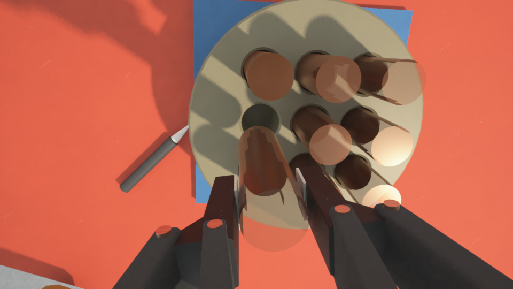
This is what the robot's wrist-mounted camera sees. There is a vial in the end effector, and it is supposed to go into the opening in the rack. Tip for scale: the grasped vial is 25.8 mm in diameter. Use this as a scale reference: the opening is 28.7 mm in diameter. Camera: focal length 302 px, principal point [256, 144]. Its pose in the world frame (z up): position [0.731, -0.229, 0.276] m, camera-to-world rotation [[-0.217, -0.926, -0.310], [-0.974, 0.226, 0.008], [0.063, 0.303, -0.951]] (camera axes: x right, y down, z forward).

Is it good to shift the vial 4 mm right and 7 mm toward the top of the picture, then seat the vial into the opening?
Yes. It's already straight, so go ahead.
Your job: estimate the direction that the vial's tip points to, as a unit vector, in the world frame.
[0.00, 0.00, -1.00]
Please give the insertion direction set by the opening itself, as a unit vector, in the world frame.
[0.00, 0.00, -1.00]
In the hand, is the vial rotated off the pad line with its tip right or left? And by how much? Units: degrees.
right, 0.2°
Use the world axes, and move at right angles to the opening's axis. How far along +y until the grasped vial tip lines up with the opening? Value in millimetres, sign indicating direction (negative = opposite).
-5
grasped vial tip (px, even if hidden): [258, 144]
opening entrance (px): [260, 123]
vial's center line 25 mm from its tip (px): [261, 157]
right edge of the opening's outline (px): [279, 122]
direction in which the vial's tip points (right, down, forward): [-0.06, -0.30, 0.95]
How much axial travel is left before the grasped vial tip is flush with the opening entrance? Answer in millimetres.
Unclear from nearly end-on: roughly 22 to 46 mm. A side view would help.
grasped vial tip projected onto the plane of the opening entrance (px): [255, 132]
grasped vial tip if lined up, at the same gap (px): [264, 134]
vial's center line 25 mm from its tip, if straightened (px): [261, 157]
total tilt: 0.3°
